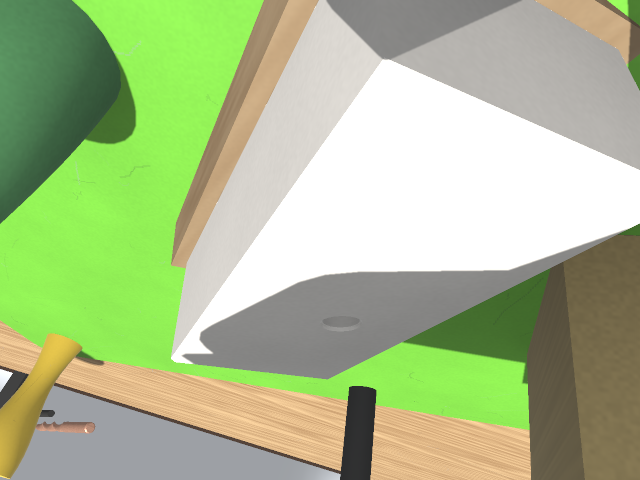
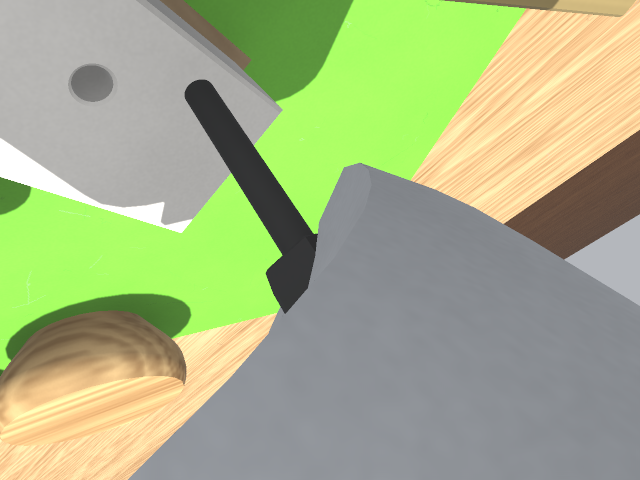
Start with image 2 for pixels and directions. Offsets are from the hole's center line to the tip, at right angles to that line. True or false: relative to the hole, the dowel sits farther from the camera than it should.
True
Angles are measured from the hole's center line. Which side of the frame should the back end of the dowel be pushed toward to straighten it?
Right
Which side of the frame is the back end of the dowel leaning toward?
Left
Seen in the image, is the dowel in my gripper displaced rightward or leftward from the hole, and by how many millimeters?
Rightward, 12.6 mm
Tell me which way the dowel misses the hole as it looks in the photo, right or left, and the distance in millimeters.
Right, 12.6 millimeters
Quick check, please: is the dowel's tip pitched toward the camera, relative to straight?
Yes
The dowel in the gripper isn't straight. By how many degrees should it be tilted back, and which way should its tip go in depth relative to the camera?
6°, tip away from the camera
